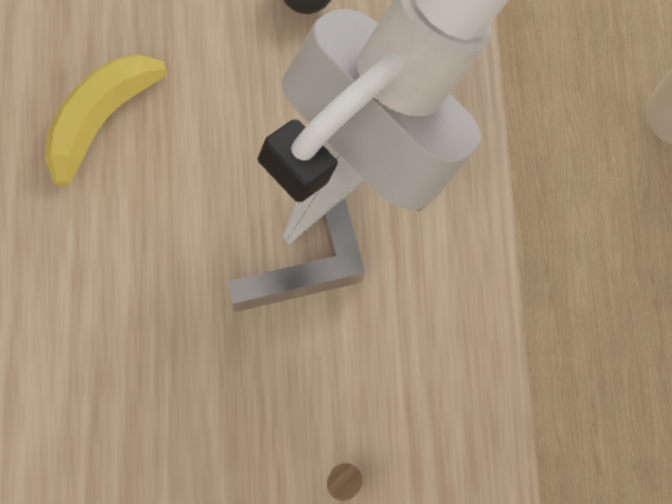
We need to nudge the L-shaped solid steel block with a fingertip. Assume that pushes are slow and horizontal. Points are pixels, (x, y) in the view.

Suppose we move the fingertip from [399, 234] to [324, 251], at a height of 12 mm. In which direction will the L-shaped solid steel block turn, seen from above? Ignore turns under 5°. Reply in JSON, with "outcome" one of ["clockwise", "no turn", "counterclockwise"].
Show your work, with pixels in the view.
In the view, it goes mostly left.
The center of mass is at [312, 254].
The push's line passes through the center of mass.
Pushing left, through the center of mass, slides it with almost no turn.
Answer: {"outcome": "no turn"}
